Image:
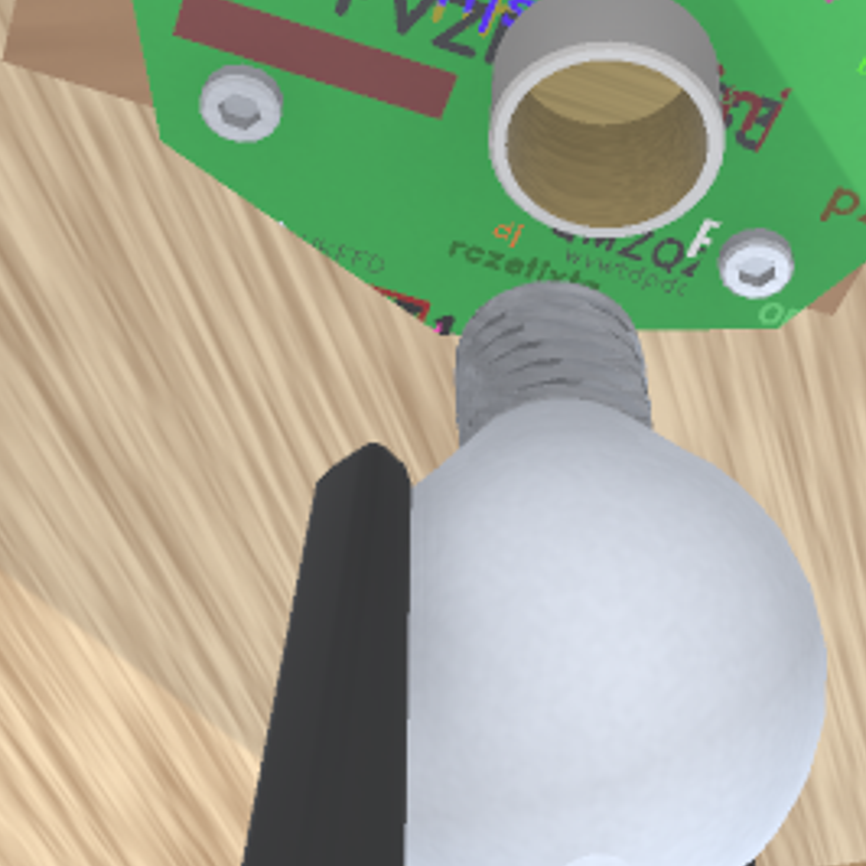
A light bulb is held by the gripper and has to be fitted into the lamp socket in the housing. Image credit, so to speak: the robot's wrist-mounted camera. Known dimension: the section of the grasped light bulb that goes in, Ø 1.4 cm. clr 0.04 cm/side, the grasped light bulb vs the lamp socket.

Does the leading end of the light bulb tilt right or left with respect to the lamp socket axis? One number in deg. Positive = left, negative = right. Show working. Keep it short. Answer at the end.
Leading end at x=548, y=351
30 mm back along its center line: x=575, y=652
If it were straight, that would be at x=541, y=666
The difference has a component of 33.7 px right
At about 16.29 px/mm, that's 33.7 / 16.29 = 2.1 mm
Its rear end leans asin(2.1 / 30) = 4° that way, so its leading end points left
So: 4
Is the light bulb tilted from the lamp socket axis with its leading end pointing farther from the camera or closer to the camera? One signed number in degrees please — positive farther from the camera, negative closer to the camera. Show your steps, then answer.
Leading end at x=548, y=351
30 mm back along its center line: x=575, y=652
If it were straight, that would be at x=541, y=666
The difference has a component of 12.7 px closer to the camera
At about 10.74 px/mm, that's 12.7 / 10.74 = 1.2 mm
Its rear end leans asin(1.2 / 30) = 2° that way, so its leading end points farther from the camera
So: 2
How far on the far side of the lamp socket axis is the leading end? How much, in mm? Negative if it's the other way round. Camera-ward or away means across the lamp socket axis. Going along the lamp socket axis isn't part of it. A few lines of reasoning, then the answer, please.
Leading end at x=548, y=351, lamp socket at x=606, y=146
Gap along the axis ≈ 7.7 mm
Pushed straight in, it lands at x=549, y=287
Its miss has a component of 140.5 px farther from the camera
Scale that way ≈ 10.81 px/mm
Offset = 140.5 / 10.81 = 13.0 mm
So: 13.0
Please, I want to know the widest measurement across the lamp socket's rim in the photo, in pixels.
202
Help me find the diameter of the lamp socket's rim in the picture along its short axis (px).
167
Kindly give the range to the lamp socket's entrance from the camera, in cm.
13.9 cm
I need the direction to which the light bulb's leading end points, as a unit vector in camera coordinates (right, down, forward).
[-0.09, -0.60, 0.79]
